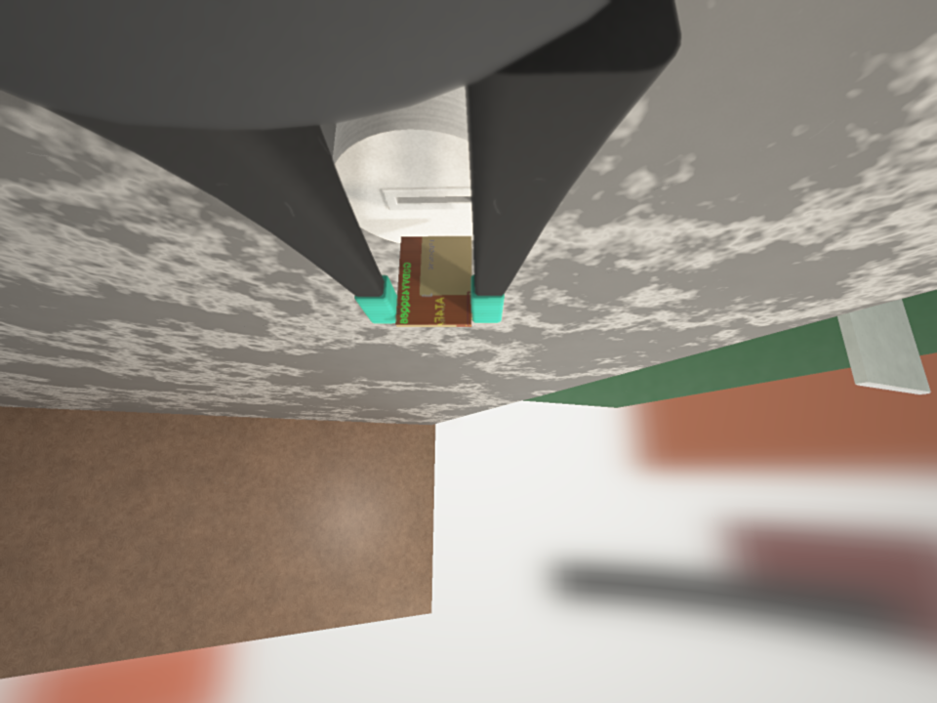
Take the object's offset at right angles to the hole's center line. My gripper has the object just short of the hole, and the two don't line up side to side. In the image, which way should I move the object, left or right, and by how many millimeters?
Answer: Left, 1.0 mm
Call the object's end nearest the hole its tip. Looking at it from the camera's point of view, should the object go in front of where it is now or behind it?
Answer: front
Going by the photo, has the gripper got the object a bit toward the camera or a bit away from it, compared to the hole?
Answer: A bit away from the camera, 6.3 mm.
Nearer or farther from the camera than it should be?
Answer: farther
